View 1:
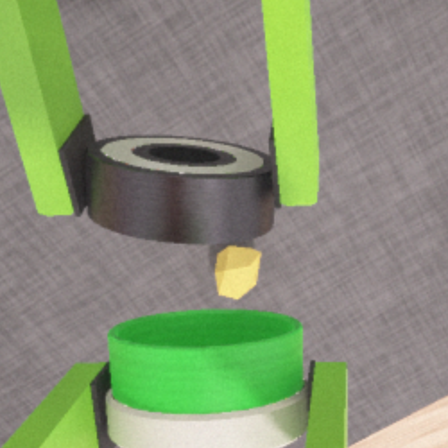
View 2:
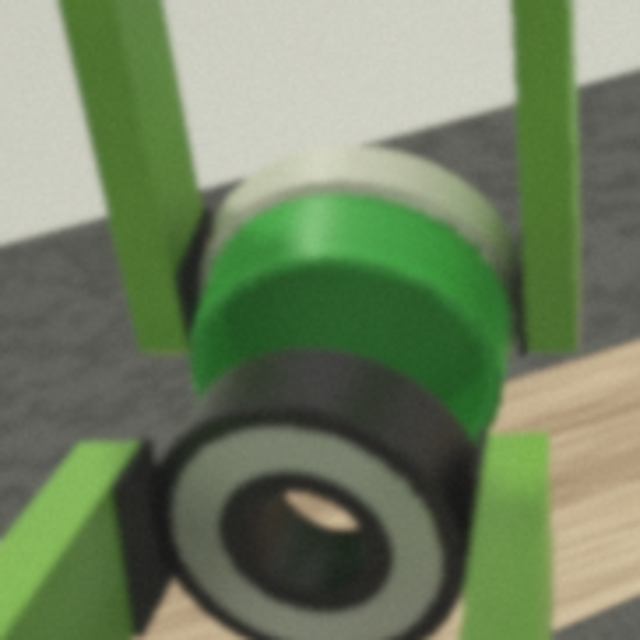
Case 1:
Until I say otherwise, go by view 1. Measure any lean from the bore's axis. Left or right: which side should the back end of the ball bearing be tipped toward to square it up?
Left
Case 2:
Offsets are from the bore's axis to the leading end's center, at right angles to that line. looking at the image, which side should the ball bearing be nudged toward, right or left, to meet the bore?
right
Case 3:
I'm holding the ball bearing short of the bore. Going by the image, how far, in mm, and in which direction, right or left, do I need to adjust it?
4.0 mm, right
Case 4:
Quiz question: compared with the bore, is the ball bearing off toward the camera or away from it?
Toward it
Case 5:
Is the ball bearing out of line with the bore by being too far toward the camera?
Yes
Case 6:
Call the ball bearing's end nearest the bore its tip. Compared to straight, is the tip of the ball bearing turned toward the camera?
No
